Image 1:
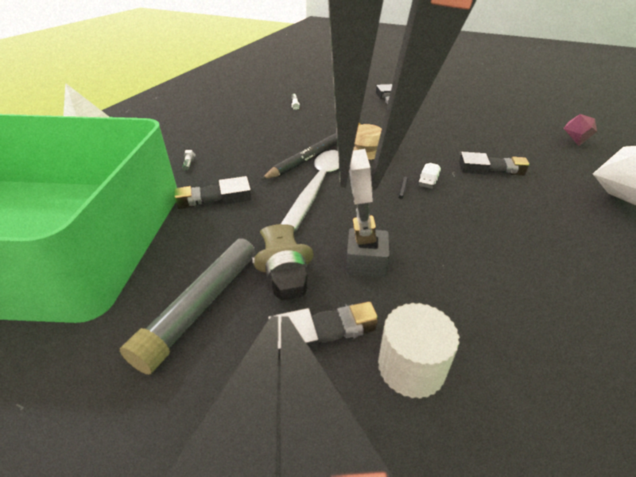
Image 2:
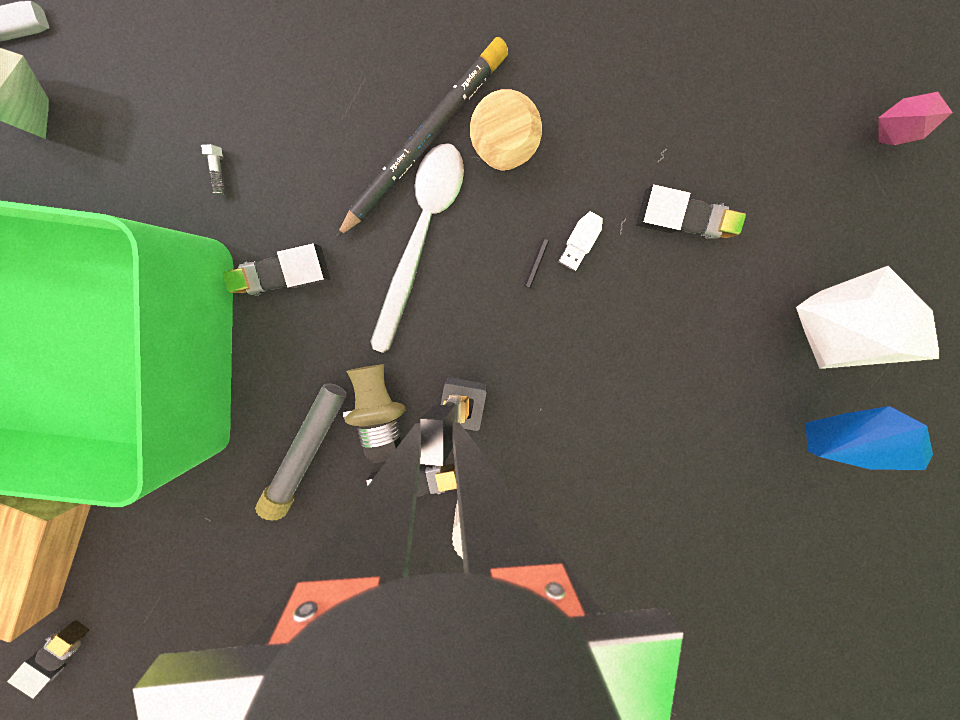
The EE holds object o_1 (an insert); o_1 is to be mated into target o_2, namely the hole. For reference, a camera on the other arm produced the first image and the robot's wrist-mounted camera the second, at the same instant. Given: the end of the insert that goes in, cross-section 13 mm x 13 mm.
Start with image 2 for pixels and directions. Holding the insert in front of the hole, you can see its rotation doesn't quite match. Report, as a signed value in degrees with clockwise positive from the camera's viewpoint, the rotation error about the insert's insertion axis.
-8.8 degrees
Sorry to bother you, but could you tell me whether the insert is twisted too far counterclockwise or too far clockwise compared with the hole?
Counterclockwise
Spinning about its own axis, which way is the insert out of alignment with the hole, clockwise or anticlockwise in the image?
It's out anticlockwise.
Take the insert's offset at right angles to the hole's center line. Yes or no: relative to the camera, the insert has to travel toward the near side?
No
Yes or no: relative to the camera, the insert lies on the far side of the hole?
No
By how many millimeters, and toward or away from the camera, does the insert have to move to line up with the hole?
1.6 mm away from the camera.
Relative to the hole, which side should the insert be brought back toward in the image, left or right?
Right
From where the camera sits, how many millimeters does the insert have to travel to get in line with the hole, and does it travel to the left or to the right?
2.2 mm, to the right
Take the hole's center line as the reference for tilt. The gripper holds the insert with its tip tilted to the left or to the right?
The tip is tilted to the right.
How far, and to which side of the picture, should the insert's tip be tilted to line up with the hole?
8.4° to the left
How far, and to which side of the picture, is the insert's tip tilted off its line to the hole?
8.4° to the right
